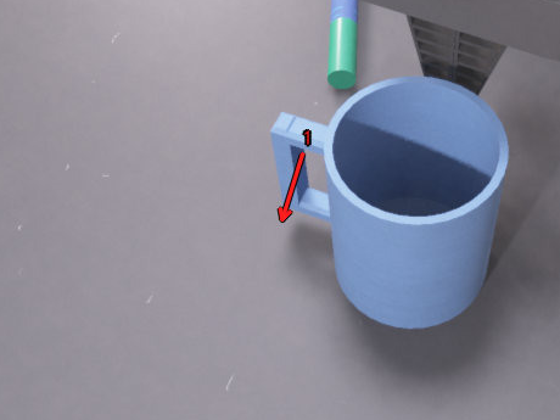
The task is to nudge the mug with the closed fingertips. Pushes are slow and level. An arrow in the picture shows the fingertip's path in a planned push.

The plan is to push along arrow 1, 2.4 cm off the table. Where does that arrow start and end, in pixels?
From (302, 154) to (282, 219)

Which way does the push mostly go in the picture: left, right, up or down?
down

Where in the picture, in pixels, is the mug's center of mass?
(399, 211)

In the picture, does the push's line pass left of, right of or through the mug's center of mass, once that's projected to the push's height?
Left of it

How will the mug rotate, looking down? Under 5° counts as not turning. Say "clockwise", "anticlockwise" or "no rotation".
anticlockwise
